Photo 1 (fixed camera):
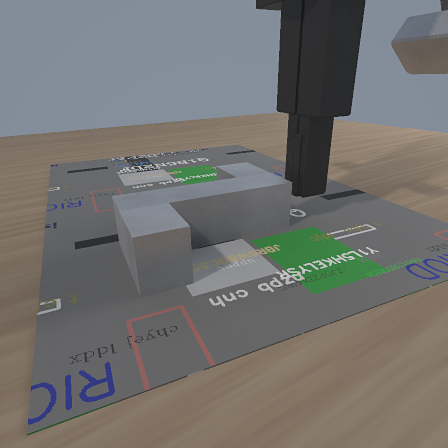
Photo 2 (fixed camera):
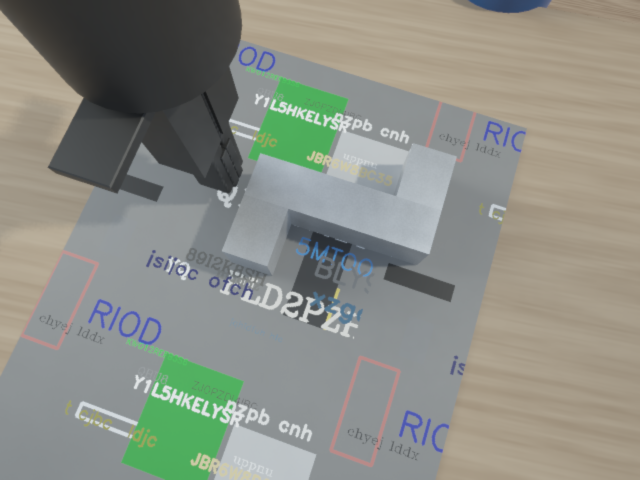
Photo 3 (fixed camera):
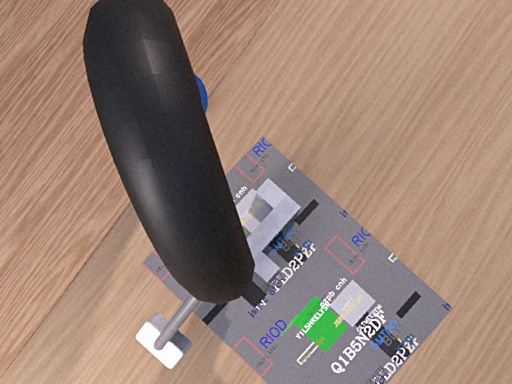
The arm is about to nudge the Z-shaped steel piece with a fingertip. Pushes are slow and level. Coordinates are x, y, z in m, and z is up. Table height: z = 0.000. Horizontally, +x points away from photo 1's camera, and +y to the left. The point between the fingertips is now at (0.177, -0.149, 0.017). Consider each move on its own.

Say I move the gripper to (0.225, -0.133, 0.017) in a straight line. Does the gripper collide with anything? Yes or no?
No

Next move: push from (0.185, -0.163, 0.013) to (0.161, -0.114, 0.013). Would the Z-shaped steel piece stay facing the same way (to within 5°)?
Yes

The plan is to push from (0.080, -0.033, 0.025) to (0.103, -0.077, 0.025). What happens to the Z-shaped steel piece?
It slides, and turns counterclockwise by about 15° (seen from above).

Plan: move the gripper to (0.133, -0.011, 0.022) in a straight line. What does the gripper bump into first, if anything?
The Z-shaped steel piece

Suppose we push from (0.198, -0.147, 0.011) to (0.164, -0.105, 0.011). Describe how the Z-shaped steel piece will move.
It slides along with almost no turn.

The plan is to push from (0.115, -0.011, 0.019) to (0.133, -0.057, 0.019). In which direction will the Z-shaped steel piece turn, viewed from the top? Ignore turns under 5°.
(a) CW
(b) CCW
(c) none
c

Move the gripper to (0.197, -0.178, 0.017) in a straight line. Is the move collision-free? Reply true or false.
true

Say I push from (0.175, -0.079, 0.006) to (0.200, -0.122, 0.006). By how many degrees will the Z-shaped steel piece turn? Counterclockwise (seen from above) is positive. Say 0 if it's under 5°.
-15

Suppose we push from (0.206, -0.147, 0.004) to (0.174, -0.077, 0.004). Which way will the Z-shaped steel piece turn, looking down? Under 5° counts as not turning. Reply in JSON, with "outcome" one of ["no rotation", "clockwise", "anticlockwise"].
{"outcome": "anticlockwise"}

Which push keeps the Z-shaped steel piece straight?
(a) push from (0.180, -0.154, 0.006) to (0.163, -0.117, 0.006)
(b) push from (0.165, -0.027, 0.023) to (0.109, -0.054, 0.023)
(a)

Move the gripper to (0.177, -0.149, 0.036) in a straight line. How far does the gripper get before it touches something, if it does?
All the way

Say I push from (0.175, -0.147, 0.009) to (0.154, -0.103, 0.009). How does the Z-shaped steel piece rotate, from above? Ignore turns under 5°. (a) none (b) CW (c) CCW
a
